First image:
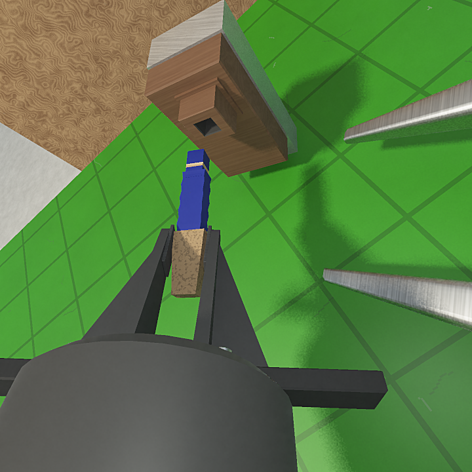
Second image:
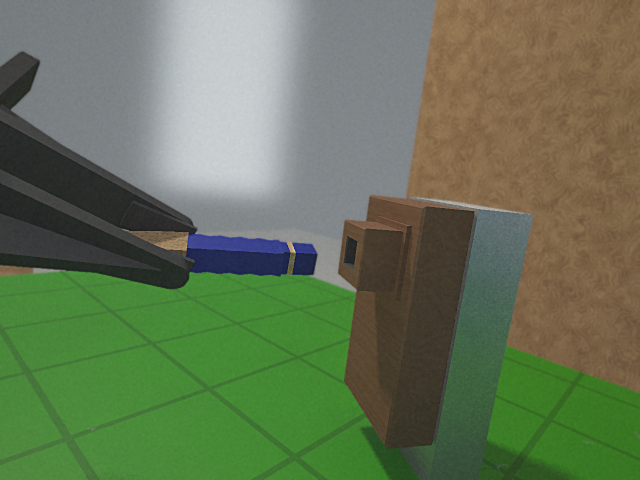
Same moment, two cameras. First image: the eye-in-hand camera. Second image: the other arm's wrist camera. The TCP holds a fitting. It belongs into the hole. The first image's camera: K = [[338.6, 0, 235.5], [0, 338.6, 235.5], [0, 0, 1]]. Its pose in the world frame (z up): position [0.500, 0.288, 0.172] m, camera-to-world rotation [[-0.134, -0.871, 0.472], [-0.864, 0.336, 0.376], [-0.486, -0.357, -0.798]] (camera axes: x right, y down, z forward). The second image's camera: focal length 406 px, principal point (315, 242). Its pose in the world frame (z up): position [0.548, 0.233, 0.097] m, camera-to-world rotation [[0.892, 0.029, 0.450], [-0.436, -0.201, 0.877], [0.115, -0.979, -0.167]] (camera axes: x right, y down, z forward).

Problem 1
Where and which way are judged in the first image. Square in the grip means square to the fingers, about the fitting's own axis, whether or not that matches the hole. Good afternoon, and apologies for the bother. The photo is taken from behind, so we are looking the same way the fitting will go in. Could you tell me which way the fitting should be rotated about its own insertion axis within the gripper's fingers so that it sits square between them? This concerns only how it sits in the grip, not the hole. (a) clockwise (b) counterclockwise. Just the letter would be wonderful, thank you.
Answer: a
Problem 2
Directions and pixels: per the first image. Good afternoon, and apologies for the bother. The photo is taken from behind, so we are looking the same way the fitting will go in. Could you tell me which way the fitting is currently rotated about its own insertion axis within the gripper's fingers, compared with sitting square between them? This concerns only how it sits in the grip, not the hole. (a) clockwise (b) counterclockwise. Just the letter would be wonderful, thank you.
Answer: b
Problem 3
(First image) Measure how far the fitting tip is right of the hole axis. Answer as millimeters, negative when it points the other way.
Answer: -2.8
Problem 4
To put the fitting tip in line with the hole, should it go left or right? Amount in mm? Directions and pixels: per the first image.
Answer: 2.8 mm right
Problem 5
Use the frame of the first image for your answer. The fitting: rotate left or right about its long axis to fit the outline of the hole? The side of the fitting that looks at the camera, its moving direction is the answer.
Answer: Left
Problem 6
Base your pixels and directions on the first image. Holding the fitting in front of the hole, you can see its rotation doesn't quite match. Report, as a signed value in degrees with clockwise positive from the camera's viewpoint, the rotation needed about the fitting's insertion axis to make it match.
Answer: -14 degrees
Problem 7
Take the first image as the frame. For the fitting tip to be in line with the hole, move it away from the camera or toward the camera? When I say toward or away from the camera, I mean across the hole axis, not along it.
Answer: Toward
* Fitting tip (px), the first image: (198, 154)
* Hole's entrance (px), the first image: (207, 127)
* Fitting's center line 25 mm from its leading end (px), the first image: (194, 202)
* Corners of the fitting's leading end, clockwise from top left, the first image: (187, 150), (203, 148), (209, 158), (194, 160)
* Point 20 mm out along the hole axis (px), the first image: (204, 164)
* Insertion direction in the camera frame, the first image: [0.03, -0.92, 0.39]
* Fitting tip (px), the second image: (313, 259)
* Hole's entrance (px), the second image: (350, 253)
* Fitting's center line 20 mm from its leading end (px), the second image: (252, 256)
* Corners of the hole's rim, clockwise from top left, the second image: (347, 237), (356, 242), (353, 269), (344, 262)
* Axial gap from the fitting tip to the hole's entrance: 9.8 mm
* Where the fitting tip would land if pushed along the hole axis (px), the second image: (341, 261)
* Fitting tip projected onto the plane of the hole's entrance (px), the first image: (200, 137)
